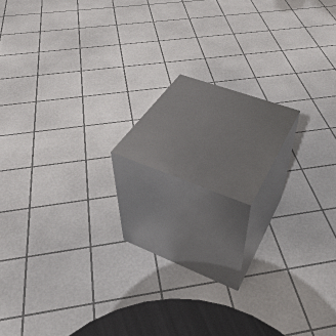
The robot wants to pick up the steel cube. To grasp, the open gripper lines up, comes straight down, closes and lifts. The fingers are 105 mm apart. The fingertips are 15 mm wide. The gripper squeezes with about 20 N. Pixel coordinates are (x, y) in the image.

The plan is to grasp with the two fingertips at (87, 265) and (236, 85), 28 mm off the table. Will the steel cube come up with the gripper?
Yes.
